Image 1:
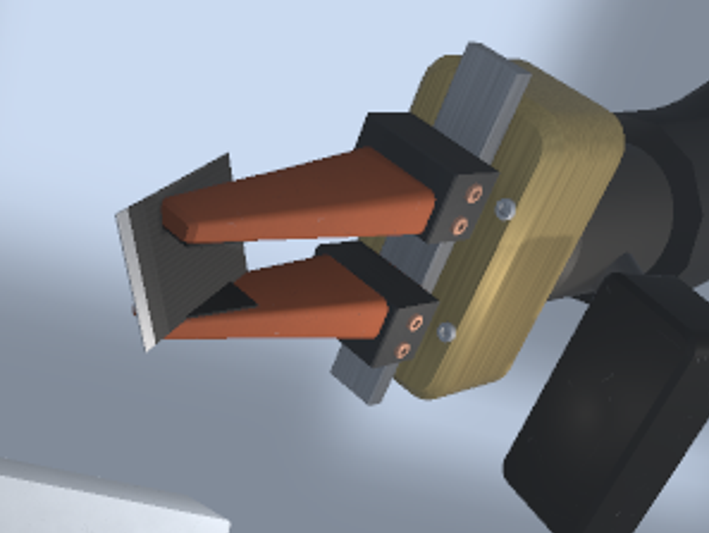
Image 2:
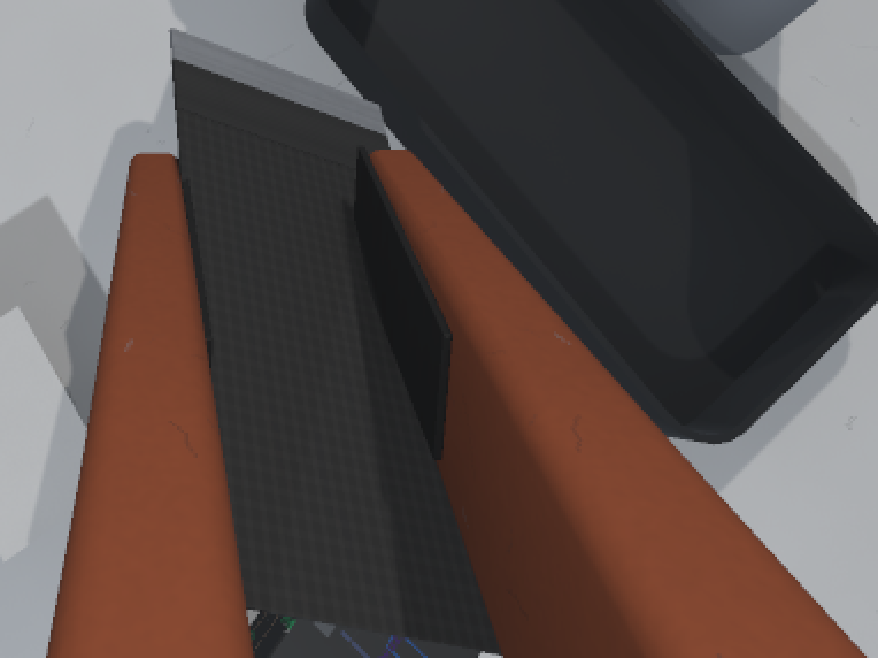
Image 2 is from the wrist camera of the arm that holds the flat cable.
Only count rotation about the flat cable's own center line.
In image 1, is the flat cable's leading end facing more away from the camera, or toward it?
Toward
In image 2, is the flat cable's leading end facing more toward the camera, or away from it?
Away
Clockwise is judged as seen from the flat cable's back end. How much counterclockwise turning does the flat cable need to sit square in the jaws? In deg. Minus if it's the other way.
29.0
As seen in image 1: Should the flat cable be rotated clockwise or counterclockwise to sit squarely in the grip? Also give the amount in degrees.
29.0° clockwise
